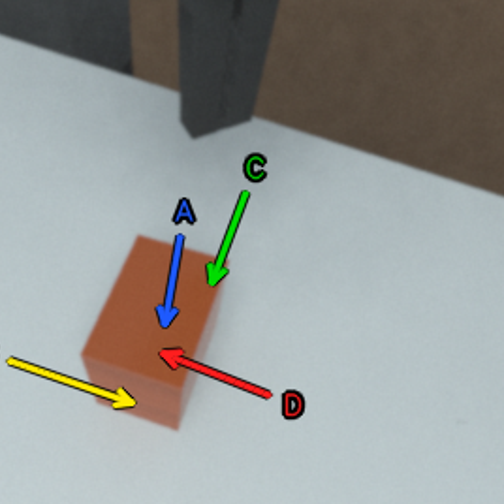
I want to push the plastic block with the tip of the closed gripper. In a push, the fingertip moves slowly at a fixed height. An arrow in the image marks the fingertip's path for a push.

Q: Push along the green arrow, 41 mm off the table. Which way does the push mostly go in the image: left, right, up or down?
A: down

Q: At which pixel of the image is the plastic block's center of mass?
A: [158, 336]

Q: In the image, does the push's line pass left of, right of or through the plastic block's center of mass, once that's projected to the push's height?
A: Right of it

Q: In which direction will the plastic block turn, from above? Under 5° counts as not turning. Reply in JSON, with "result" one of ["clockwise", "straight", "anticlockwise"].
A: {"result": "clockwise"}
